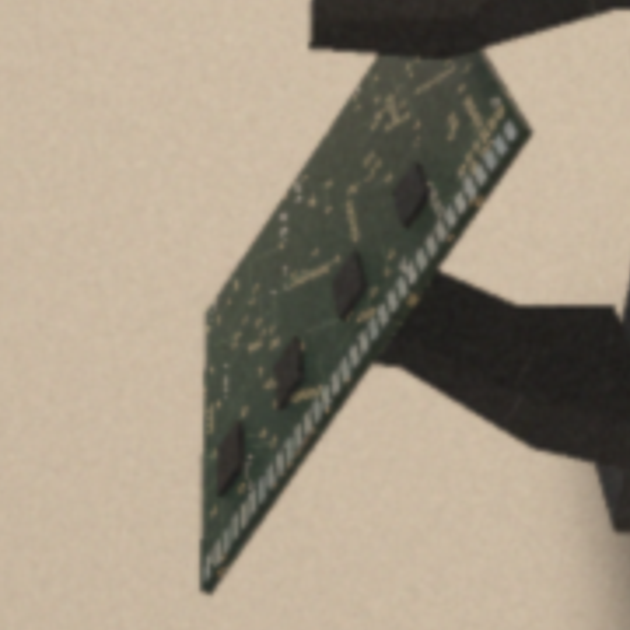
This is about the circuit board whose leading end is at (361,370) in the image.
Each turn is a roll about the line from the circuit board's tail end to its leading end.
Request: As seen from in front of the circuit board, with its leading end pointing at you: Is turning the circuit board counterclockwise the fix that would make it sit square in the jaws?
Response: yes

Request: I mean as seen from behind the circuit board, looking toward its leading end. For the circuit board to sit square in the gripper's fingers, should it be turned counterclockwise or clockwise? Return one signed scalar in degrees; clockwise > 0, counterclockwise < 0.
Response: 27

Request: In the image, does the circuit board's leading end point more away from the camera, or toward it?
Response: toward

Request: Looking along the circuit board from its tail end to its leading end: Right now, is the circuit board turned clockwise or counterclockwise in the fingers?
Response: counterclockwise
